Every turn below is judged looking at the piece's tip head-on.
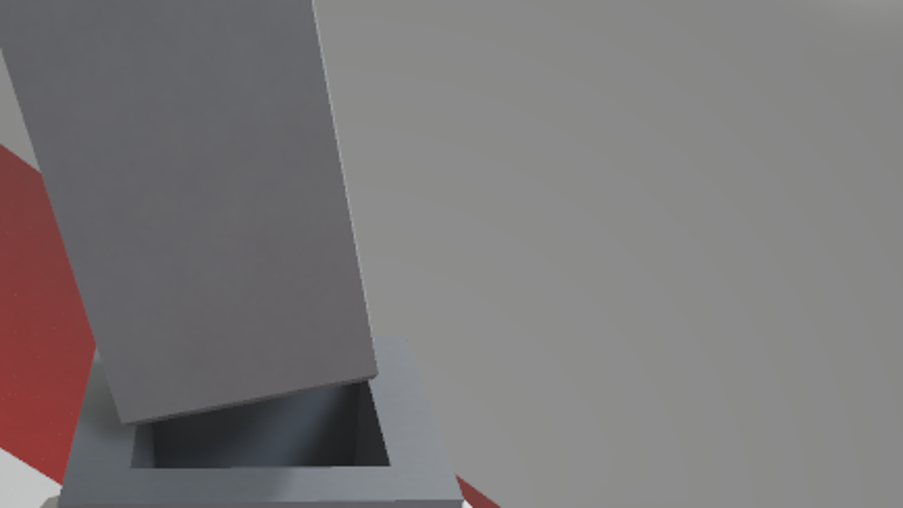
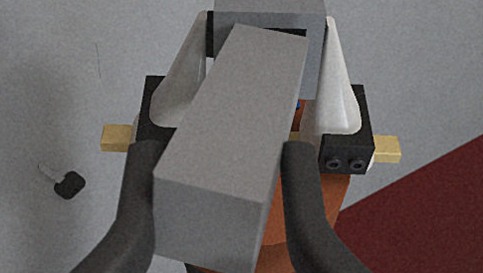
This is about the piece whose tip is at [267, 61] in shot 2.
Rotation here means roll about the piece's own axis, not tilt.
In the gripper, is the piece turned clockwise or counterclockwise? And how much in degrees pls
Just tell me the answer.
counterclockwise, 5°
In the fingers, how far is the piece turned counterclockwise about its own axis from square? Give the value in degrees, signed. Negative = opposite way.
+5
